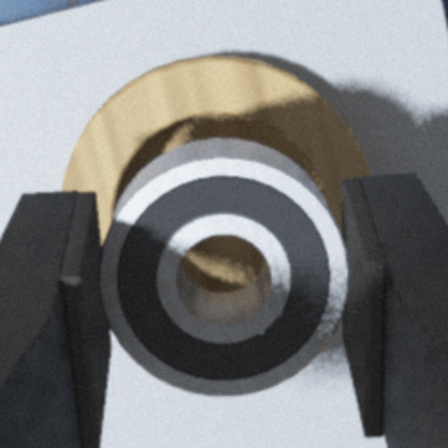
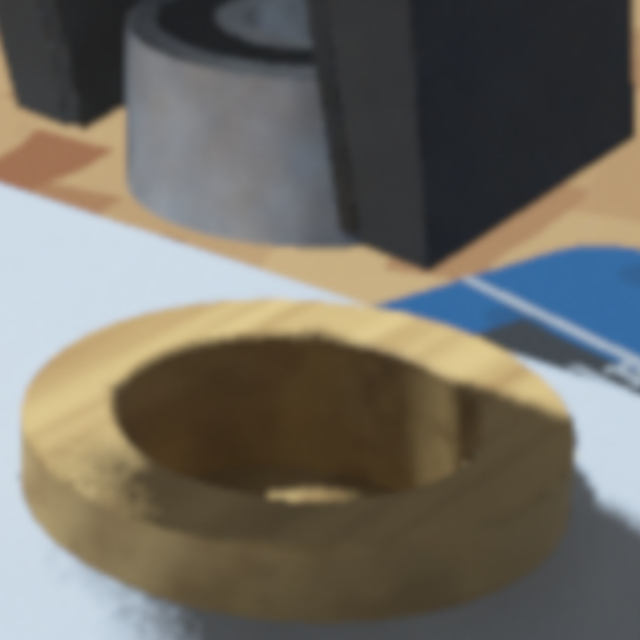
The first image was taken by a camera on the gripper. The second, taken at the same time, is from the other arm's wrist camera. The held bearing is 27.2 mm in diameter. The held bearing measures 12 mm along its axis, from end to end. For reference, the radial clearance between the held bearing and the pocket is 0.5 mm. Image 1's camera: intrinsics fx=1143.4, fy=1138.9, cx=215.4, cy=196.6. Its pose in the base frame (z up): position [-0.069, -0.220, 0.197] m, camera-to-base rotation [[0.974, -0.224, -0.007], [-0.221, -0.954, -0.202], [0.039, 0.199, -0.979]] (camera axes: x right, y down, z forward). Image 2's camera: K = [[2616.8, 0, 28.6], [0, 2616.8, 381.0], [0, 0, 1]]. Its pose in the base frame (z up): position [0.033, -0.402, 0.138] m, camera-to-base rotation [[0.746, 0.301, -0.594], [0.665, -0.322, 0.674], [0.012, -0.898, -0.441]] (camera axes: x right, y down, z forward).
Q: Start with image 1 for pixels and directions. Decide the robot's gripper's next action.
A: It's lined up and straight, so slide it straight in.
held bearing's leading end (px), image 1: (222, 251)
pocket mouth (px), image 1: (218, 216)
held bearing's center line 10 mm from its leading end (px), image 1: (223, 273)
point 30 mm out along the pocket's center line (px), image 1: (229, 276)
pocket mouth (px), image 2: (297, 410)
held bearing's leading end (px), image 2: (309, 180)
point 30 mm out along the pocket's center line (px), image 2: (320, 37)
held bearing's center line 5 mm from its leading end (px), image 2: (312, 115)
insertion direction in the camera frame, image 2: [-0.01, 0.90, 0.44]
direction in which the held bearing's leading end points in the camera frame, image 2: [0.01, 0.91, 0.42]
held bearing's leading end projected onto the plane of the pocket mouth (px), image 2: (295, 409)
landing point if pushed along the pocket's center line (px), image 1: (216, 216)
